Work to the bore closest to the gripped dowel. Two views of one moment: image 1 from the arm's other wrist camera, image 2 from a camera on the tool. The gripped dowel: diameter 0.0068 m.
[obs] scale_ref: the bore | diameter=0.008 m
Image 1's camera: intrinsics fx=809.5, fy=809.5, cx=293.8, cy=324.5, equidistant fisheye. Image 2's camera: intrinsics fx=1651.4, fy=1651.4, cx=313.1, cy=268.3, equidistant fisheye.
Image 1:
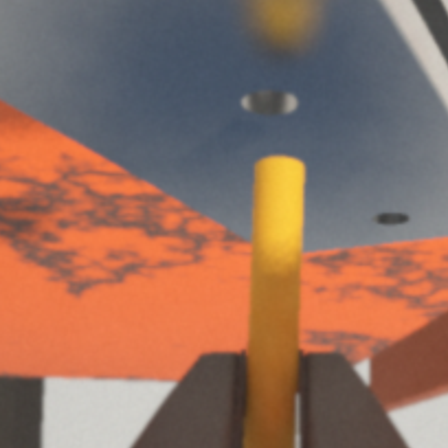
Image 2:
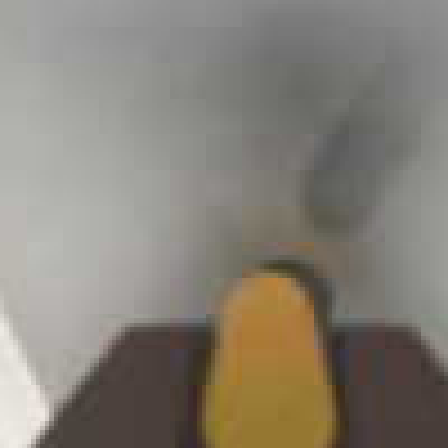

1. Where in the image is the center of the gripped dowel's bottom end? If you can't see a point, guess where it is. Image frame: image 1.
[279, 166]
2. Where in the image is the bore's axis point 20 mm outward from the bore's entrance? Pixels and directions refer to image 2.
[285, 333]
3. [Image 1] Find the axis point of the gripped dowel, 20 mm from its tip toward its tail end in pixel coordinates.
[274, 306]
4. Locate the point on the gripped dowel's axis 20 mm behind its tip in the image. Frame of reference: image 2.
[268, 348]
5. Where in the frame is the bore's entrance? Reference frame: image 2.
[288, 303]
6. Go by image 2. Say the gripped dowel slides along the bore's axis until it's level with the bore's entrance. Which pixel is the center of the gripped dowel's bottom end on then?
[271, 302]
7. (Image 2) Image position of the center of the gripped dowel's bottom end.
[268, 315]
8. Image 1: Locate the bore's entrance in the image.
[269, 103]
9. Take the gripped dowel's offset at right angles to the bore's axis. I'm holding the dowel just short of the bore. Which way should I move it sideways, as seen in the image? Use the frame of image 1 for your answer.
Left.
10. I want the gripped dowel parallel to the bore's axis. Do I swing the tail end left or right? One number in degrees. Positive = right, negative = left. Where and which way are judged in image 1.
+1
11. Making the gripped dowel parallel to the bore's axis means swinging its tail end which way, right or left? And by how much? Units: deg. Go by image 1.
1° right
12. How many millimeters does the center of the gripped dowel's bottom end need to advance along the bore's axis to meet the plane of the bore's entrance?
9.8 mm
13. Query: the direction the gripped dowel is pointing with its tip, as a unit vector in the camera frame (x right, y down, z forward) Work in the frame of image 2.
[-0.03, -0.09, 1.00]
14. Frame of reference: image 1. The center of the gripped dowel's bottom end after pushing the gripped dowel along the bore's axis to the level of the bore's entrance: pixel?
[280, 103]
